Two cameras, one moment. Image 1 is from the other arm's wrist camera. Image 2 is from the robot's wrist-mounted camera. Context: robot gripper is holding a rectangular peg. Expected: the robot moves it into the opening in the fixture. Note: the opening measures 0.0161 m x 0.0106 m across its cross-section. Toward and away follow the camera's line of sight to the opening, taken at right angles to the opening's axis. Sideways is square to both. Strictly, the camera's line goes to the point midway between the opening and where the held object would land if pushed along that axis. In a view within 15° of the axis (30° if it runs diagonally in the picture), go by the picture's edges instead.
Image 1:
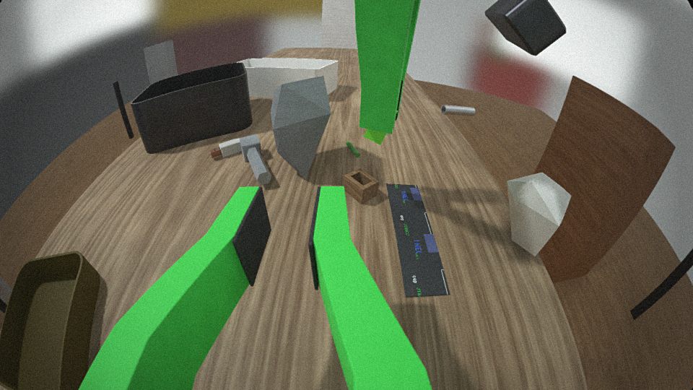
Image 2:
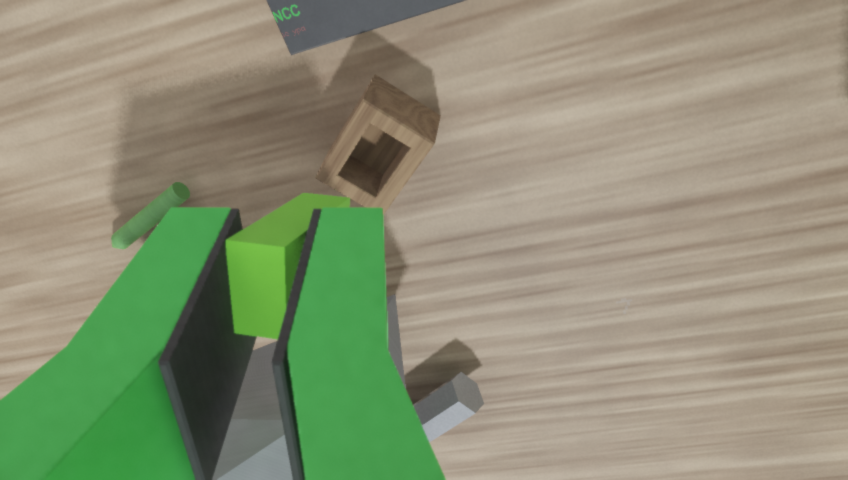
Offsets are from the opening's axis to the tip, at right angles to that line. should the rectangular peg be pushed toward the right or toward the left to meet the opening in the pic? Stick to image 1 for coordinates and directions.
toward the left
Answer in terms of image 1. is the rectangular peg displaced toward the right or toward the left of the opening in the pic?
toward the right
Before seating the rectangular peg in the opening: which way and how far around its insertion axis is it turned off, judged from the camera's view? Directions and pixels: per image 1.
counterclockwise 32°
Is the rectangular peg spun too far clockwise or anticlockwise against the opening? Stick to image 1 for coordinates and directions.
anticlockwise
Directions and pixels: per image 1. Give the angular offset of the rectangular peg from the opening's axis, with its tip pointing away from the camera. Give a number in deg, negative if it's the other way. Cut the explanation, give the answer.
-4
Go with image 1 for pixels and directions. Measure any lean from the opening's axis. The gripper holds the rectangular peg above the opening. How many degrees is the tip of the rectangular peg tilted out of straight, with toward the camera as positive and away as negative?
+4°
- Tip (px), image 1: (373, 139)
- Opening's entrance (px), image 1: (361, 178)
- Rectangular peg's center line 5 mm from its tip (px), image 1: (375, 133)
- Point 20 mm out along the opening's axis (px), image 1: (363, 158)
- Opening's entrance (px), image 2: (372, 162)
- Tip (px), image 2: (326, 233)
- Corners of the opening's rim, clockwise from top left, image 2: (370, 123), (410, 148), (375, 197), (337, 175)
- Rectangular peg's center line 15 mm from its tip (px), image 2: (292, 261)
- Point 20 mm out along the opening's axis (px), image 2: (356, 207)
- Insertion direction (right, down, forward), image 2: [0.11, -0.57, 0.82]
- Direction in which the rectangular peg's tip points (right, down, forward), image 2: [0.22, -0.31, 0.93]
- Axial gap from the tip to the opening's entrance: 37 mm
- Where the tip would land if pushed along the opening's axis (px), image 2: (364, 141)
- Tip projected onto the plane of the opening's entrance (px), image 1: (368, 178)
